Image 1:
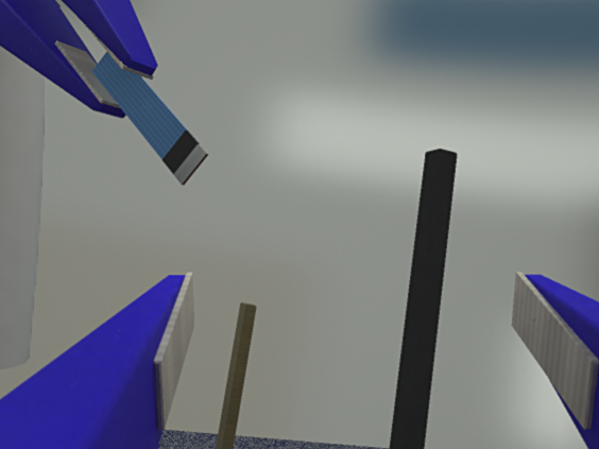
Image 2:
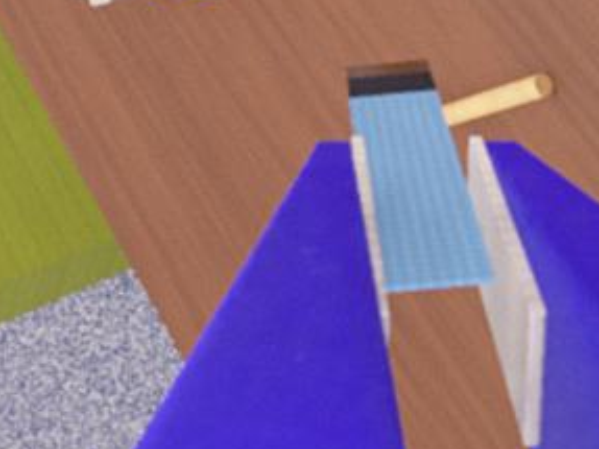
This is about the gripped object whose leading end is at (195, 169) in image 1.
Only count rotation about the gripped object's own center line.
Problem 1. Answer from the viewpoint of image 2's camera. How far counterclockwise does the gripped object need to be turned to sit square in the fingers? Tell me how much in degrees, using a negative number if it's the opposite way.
-6

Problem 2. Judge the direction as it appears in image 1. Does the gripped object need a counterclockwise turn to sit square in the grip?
yes

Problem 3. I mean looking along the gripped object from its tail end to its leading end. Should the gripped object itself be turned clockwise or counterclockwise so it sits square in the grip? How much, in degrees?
6 degrees clockwise
